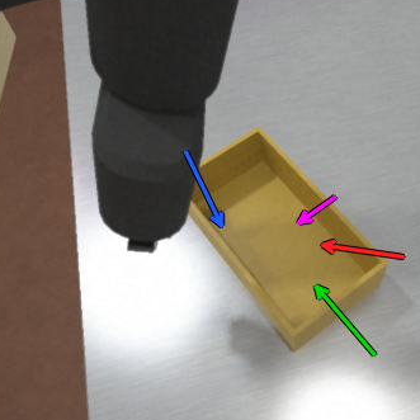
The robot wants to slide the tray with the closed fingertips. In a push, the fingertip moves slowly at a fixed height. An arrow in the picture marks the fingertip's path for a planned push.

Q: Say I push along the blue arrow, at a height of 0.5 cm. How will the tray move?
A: It slides, and turns counterclockwise by about 15° (seen from above).
